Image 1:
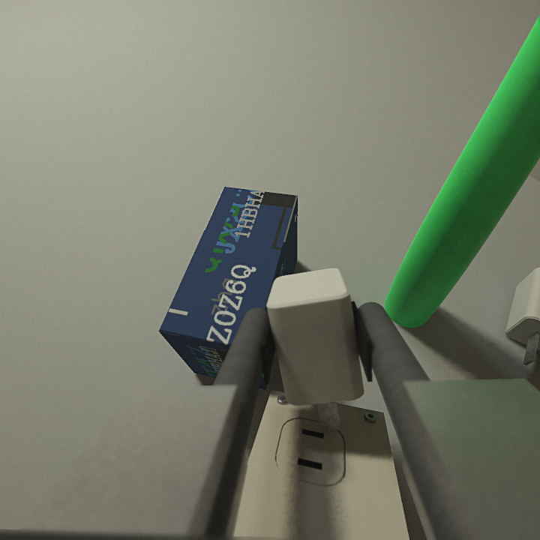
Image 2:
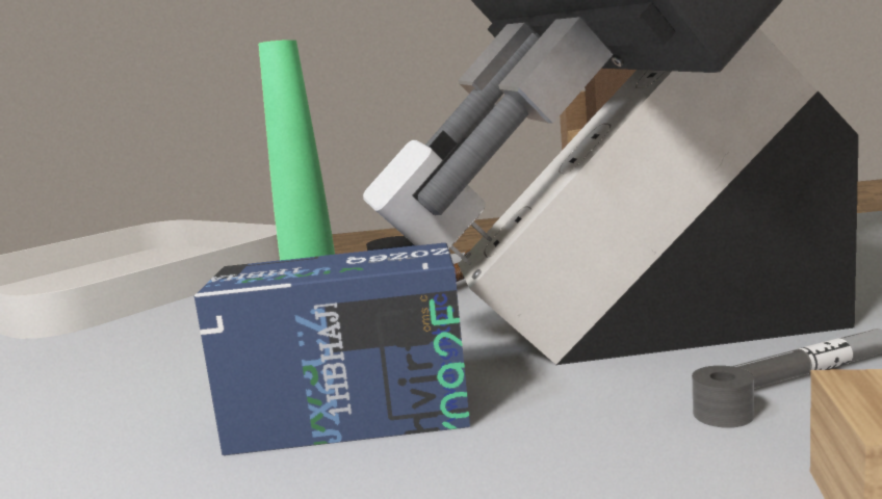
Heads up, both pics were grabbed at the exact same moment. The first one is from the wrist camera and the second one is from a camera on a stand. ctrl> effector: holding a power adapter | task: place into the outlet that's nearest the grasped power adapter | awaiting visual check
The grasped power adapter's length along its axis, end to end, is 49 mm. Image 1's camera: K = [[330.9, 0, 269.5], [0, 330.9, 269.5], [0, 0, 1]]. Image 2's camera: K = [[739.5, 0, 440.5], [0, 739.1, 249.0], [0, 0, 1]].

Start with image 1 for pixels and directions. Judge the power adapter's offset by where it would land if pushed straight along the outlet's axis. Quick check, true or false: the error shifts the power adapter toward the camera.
False
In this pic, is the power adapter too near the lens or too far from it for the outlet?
Too far
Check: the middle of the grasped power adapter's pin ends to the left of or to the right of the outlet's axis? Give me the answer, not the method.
right
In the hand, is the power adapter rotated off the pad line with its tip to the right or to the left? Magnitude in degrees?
right, 6°
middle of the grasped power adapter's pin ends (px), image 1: (330, 416)
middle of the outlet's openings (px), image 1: (311, 447)
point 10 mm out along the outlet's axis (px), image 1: (315, 421)
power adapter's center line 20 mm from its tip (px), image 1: (321, 366)
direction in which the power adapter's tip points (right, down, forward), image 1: [0.19, 0.95, 0.23]
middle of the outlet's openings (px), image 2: (507, 231)
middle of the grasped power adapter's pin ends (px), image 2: (478, 250)
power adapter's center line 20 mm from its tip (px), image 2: (446, 220)
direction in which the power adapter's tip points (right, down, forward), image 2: [0.66, 0.59, 0.47]
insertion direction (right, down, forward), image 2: [0.74, 0.65, 0.20]
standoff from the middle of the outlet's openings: 2.2 mm
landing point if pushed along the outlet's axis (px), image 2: (482, 253)
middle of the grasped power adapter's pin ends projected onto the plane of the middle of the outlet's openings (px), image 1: (329, 422)
